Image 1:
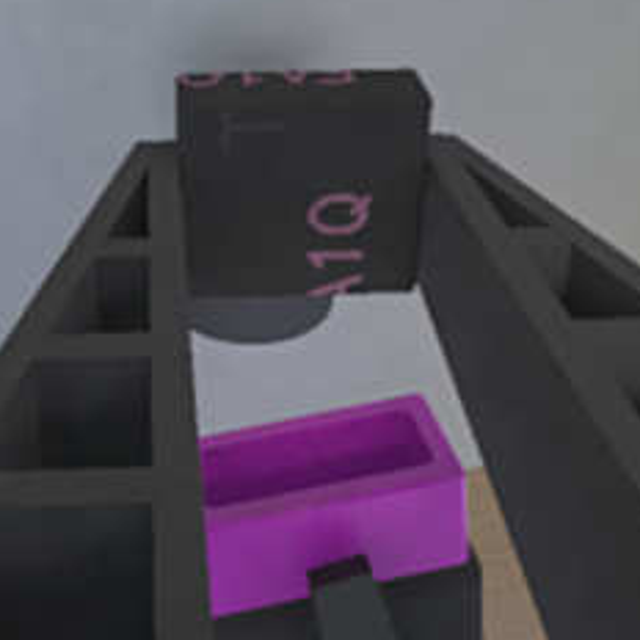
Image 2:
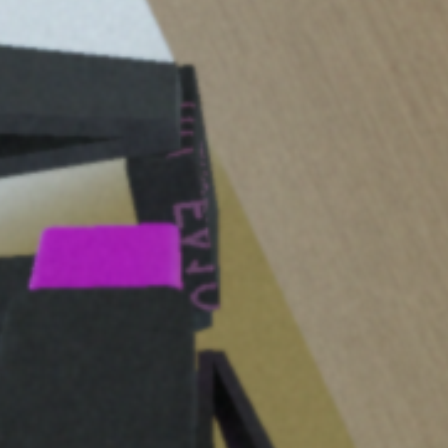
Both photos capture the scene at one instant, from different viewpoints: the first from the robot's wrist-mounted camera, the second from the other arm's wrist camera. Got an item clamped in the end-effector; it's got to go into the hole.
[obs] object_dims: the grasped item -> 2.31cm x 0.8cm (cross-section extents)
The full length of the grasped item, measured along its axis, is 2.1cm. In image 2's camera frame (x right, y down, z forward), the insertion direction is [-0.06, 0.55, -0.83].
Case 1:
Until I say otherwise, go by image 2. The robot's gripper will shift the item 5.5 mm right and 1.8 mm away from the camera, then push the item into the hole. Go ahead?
Not yet. That move goes the wrong way. Tilt the item's back end 6.8° away from the camera, pivoting on its leading end. Twist it 6.6° counterclockwise, as seen from its back end. Move the item 5.5 mm left and 1.8 mm away from the camera. Then push it straight in.

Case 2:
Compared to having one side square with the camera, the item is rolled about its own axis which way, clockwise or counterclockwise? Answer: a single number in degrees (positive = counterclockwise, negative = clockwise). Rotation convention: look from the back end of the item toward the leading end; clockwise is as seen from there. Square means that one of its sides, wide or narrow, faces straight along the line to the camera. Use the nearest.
-10.0
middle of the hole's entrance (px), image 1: [310, 457]
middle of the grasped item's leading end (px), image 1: [293, 275]
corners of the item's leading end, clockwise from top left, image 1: [177, 258], [399, 252], [416, 294], [180, 301]
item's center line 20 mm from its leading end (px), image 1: [300, 92]
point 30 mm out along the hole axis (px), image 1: [285, 207]
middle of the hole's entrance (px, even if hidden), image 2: [118, 342]
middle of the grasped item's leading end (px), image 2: [174, 240]
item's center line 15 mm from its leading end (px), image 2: [176, 168]
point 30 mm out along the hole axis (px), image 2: [132, 204]
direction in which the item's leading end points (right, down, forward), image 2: [-0.05, 0.64, -0.76]
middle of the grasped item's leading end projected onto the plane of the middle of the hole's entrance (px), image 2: [171, 332]
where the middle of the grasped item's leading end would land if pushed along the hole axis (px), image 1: [308, 419]
